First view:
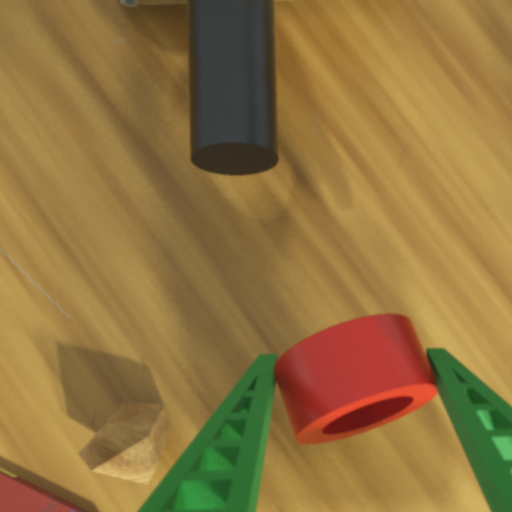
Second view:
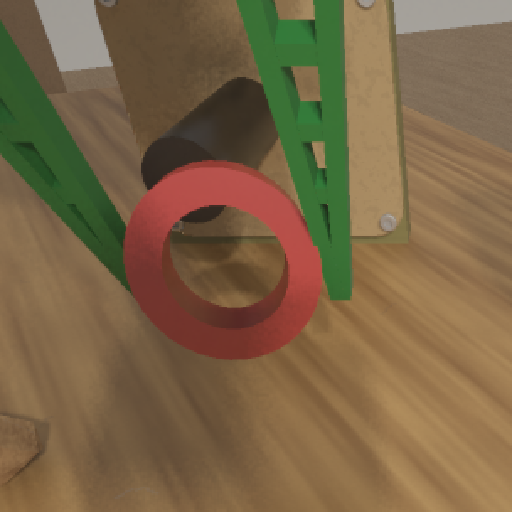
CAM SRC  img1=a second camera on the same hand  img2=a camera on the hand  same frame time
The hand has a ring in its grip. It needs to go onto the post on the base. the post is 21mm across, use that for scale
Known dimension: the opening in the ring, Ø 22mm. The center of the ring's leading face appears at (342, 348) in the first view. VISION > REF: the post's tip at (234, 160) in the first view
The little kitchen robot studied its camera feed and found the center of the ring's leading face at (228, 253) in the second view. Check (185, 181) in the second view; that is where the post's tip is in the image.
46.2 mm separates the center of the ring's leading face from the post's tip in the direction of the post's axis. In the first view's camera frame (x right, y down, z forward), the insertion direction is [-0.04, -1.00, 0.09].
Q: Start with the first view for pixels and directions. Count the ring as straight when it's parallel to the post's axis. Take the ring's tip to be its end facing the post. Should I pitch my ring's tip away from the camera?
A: No.
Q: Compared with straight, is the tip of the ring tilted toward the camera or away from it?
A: The tip is tilted 13.2° away from the camera.
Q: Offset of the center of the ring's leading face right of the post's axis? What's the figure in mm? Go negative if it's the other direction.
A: 24.0
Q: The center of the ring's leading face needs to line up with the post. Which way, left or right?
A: left
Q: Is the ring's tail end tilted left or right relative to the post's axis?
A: right
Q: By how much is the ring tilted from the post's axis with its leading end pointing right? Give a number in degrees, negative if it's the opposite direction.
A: -16.4
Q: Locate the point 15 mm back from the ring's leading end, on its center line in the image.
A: (364, 407)
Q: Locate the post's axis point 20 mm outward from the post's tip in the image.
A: (236, 241)
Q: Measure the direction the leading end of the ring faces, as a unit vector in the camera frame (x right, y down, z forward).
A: [-0.32, -0.90, 0.29]
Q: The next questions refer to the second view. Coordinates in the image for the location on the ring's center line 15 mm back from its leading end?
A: (227, 267)
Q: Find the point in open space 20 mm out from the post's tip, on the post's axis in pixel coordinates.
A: (157, 210)
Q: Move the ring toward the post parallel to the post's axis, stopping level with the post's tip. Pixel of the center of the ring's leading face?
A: (279, 178)
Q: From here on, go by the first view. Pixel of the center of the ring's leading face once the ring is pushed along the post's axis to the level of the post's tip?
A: (335, 155)
